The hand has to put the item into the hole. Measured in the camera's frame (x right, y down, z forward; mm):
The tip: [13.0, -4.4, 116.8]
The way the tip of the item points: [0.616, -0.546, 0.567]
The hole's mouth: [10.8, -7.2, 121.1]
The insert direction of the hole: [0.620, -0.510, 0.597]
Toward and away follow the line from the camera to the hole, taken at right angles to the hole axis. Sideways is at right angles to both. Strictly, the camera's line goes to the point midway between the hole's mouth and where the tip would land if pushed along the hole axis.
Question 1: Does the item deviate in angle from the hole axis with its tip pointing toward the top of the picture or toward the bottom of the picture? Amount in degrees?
Up, 1.7°
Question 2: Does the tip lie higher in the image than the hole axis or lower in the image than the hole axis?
Lower
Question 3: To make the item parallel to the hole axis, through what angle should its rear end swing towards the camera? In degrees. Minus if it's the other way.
2.1
